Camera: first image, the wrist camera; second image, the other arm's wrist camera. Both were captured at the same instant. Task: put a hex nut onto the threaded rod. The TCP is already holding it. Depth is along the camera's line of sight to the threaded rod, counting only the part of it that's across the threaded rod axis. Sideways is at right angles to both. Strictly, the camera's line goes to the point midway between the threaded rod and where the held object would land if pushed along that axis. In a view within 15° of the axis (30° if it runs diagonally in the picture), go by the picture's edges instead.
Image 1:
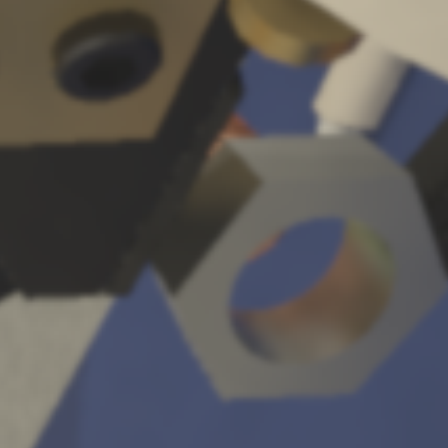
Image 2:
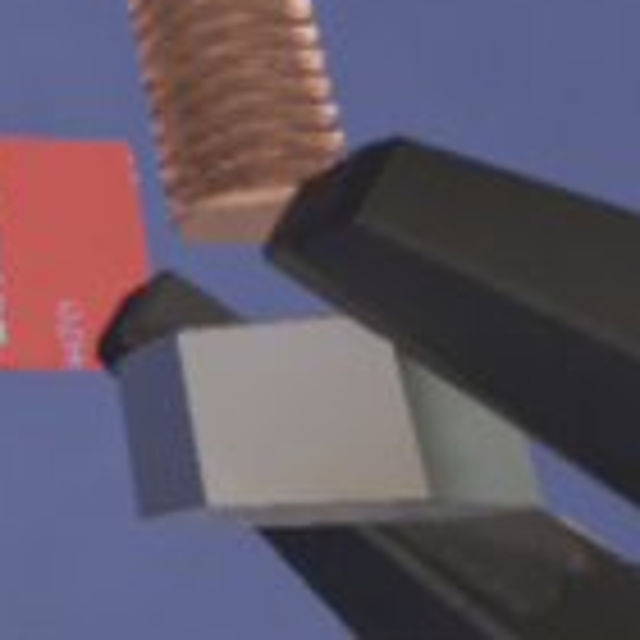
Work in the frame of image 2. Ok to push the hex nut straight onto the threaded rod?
Yes. It's lined up and straight, so guide it straight on.
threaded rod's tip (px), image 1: (235, 210)
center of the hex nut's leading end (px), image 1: (267, 242)
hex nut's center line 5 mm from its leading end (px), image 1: (292, 271)
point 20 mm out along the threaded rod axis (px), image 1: (338, 328)
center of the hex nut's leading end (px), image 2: (292, 344)
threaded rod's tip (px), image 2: (263, 222)
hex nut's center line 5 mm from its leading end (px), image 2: (313, 442)
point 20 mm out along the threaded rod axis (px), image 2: (348, 617)
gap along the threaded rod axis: 0.0067 m
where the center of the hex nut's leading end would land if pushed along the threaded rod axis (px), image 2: (265, 222)
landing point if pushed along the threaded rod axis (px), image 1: (237, 208)

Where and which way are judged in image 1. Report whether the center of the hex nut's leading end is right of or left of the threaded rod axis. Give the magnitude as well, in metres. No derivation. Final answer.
right, 0.0001 m
